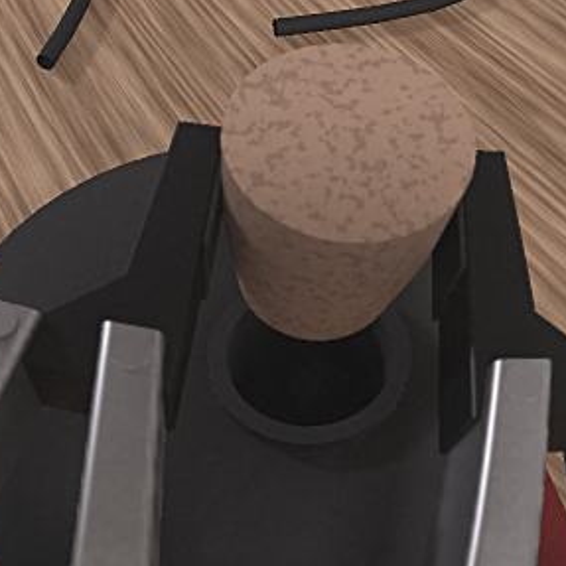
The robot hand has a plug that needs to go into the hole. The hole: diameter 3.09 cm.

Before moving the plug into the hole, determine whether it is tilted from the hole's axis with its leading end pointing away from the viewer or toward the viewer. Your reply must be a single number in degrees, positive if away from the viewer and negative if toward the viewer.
+2
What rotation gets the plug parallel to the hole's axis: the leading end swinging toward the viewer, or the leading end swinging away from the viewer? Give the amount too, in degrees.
toward, 2 deg
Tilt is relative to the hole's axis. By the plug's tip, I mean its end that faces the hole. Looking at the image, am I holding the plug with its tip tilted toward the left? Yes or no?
Yes
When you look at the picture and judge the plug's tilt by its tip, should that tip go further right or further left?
The tip should go further right.
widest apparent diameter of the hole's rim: 166 px
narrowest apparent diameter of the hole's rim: 140 px
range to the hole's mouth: 16.3 cm
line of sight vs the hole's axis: 25 deg
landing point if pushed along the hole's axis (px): [310, 353]
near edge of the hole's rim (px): [303, 426]
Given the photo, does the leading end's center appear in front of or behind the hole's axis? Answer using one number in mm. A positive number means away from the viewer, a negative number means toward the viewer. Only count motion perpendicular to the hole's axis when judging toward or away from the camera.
0.0
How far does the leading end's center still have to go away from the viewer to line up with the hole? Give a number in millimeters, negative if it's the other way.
0.0
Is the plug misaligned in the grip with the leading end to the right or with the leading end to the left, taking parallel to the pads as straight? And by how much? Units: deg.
0 deg
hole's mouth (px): [309, 353]
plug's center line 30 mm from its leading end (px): [343, 164]
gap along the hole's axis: 31.7 mm
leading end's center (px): [316, 271]
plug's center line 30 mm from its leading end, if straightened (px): [323, 156]
